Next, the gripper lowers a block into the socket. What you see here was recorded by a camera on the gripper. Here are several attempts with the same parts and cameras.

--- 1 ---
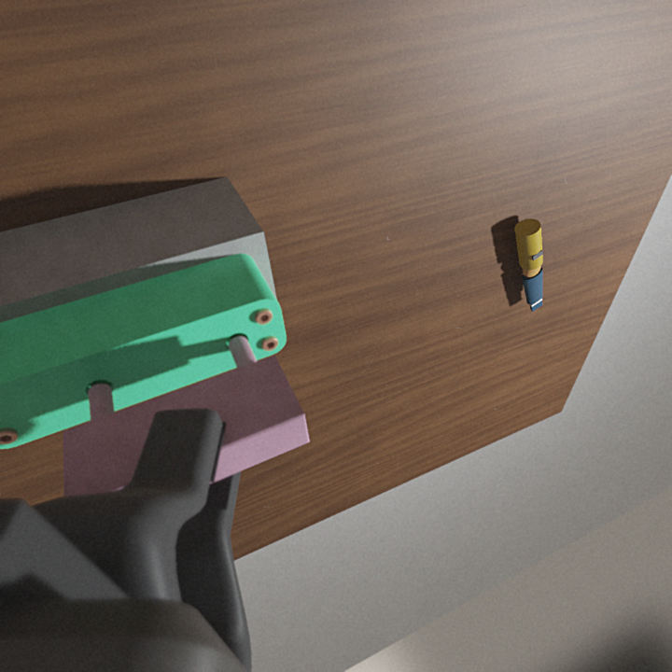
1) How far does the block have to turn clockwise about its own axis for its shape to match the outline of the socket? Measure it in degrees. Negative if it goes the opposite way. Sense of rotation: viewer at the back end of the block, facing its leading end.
0
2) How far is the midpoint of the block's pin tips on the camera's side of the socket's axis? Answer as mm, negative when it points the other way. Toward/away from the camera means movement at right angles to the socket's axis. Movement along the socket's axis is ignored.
0.0
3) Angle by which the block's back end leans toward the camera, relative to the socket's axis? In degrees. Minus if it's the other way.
0
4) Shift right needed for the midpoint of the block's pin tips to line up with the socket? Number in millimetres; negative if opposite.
0.0
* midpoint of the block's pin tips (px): (171, 365)

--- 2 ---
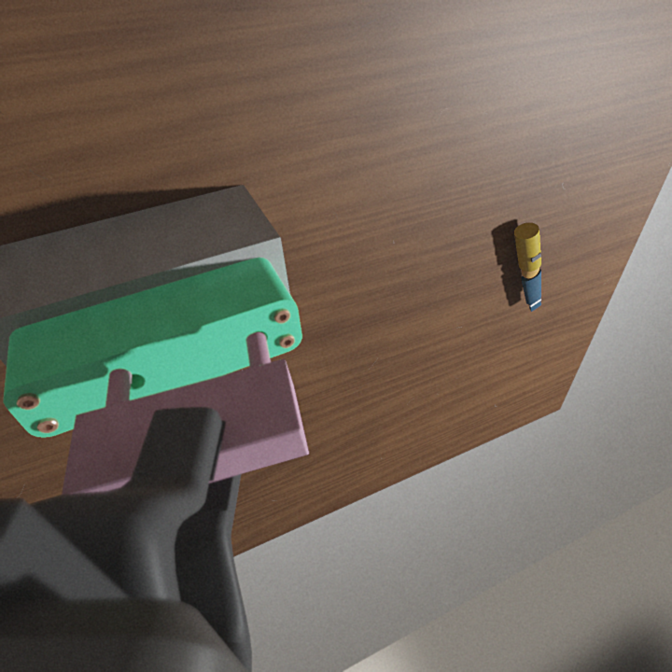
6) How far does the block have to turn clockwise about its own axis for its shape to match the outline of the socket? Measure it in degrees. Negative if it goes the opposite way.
+4
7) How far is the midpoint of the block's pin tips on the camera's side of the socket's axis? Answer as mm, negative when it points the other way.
+9.0
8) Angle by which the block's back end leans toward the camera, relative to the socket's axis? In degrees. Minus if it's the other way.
-3
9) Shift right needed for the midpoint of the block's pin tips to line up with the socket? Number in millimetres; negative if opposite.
+1.8
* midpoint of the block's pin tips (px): (188, 355)

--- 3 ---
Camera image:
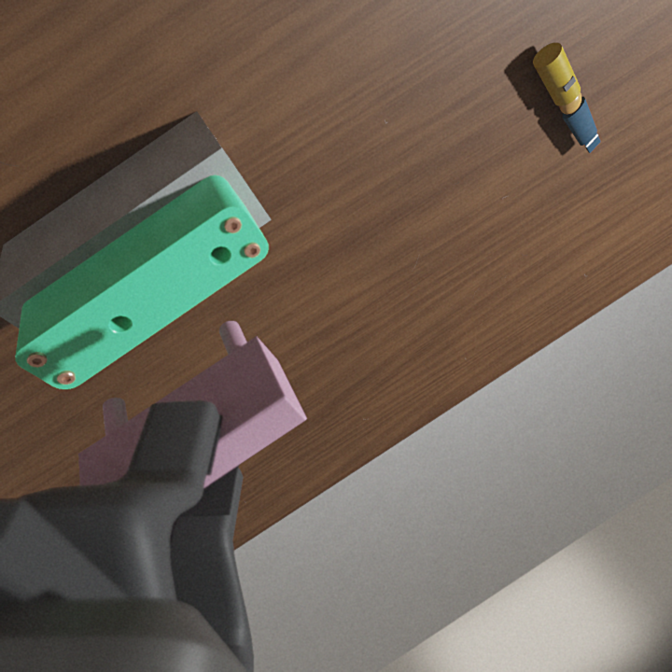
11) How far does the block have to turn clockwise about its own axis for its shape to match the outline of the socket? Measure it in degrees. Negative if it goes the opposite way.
-2
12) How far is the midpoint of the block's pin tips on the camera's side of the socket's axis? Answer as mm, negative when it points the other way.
-6.7
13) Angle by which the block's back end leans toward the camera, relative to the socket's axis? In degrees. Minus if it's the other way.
-1
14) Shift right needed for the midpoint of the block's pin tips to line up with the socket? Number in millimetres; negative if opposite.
+4.7
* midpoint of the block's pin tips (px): (171, 365)

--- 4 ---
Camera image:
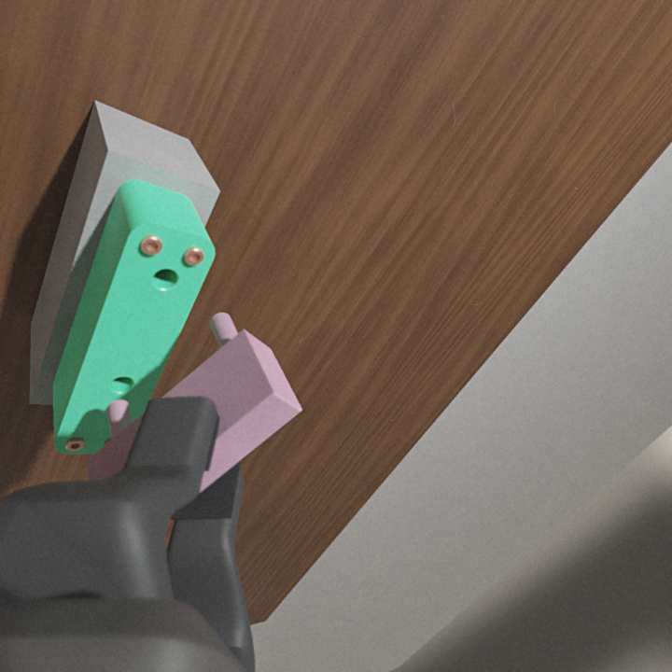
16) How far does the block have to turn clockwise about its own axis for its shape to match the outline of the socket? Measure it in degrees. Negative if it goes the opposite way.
-26
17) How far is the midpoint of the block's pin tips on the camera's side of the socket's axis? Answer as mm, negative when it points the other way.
-4.4
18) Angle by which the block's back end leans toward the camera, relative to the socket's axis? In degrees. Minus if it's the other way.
-1
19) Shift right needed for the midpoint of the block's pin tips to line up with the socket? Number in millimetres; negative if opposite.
-4.6
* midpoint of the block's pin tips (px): (168, 363)

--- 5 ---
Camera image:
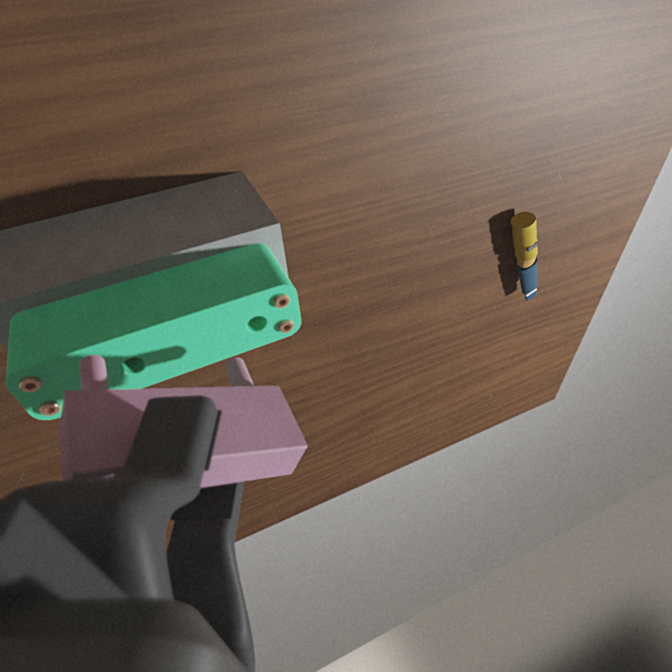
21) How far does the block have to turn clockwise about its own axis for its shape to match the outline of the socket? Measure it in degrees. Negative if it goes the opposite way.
-29
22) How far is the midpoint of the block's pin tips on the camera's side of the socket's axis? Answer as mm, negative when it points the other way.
+6.1
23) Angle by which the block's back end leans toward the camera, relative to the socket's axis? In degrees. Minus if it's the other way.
-2
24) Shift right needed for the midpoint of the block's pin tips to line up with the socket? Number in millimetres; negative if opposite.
+9.0
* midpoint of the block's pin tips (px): (168, 362)

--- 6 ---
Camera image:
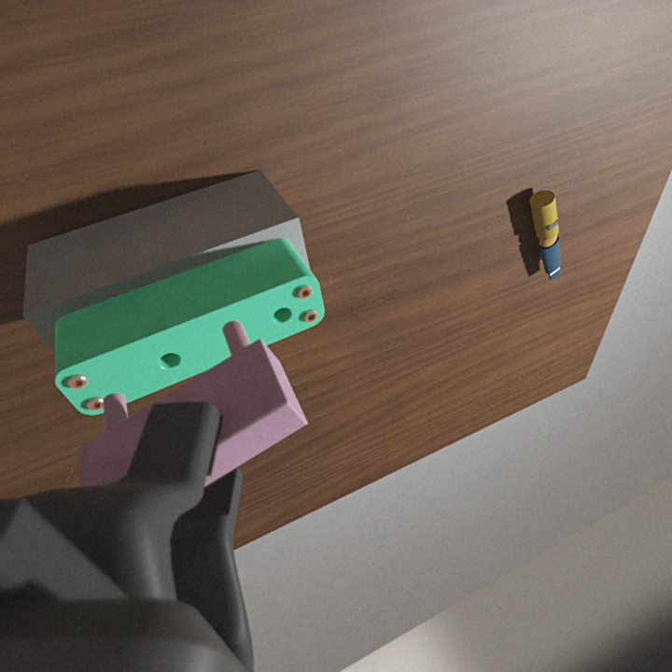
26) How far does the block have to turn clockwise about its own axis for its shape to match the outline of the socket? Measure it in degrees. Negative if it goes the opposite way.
+14
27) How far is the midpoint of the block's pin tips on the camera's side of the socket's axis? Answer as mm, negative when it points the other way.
+9.9
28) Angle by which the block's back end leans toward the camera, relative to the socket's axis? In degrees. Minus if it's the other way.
-2
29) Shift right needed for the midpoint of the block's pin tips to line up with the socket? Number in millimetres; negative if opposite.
+17.2
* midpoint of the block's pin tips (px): (173, 362)
